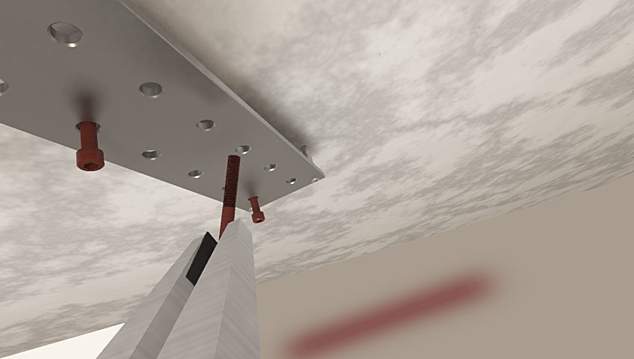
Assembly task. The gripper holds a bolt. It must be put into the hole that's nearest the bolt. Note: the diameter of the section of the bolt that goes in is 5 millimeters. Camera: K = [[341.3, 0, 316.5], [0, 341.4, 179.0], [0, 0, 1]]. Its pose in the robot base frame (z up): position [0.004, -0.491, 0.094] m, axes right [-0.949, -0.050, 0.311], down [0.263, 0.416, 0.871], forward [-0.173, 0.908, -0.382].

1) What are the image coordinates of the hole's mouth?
(205, 125)

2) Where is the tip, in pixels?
(234, 156)

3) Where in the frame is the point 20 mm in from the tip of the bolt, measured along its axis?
(229, 206)

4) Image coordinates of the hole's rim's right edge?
(213, 124)

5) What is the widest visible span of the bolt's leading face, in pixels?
13 px

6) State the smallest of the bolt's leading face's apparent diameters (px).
4 px

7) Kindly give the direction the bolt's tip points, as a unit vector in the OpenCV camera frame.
[0.03, -0.96, 0.28]

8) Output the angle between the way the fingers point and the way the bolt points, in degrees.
45.4°

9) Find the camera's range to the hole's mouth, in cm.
14.6 cm

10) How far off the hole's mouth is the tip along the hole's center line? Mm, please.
15.7 mm

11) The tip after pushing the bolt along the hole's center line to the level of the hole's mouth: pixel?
(226, 124)

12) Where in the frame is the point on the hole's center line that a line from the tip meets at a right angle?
(213, 158)

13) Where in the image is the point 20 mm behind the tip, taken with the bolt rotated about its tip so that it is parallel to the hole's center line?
(246, 202)

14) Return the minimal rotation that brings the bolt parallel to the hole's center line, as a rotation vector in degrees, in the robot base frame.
[9, -19, 0]

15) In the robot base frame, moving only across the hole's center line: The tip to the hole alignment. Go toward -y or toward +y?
-y

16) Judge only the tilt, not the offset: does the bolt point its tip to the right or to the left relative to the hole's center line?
Right

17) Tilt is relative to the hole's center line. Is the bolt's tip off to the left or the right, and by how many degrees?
The right, 18.6°

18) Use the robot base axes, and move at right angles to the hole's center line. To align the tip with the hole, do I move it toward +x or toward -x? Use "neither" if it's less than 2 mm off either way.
+x

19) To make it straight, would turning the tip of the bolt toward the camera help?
No

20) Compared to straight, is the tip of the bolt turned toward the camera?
Yes

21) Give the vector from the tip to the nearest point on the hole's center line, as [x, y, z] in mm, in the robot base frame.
[7.8, -2.5, 0.0]

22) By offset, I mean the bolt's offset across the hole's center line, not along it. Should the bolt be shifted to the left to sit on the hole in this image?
Yes

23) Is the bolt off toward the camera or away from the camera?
away from the camera

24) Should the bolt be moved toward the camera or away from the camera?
toward the camera
